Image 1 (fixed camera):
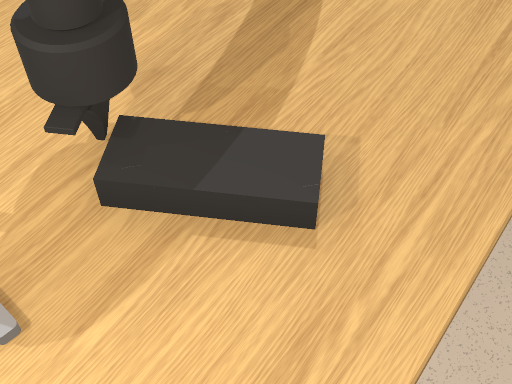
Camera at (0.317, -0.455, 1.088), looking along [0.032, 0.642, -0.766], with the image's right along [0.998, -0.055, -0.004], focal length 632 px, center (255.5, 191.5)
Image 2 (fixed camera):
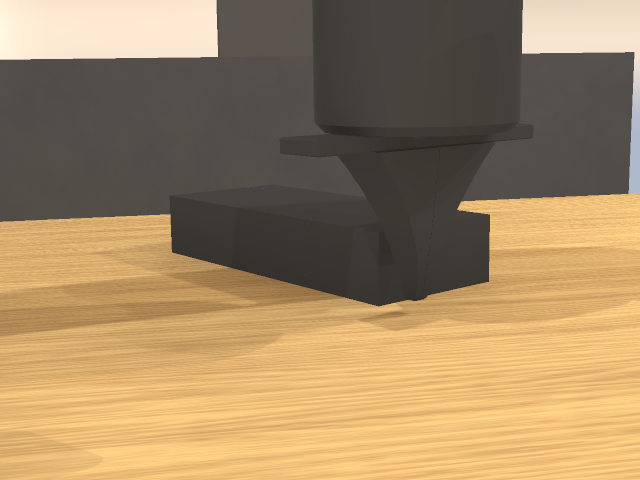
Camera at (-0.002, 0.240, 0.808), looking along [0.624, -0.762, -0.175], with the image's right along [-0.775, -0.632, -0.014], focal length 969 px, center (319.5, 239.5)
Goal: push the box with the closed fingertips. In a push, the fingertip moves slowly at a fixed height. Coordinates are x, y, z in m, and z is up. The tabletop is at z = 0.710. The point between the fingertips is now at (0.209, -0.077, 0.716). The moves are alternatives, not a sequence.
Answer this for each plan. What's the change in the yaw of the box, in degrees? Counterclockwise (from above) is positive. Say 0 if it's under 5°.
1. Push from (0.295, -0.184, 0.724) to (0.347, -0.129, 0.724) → 30
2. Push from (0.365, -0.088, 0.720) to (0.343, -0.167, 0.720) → -40
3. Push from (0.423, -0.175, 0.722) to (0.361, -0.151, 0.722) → 0
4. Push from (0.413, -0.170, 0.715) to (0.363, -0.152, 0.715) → 0
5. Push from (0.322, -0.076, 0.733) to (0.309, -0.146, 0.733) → -20
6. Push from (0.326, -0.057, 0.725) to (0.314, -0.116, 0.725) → -6
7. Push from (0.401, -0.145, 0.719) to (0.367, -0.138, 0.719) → 0
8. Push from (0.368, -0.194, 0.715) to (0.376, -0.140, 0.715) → 22
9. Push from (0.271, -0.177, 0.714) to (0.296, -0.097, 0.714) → -29
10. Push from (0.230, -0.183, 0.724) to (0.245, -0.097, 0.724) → -32
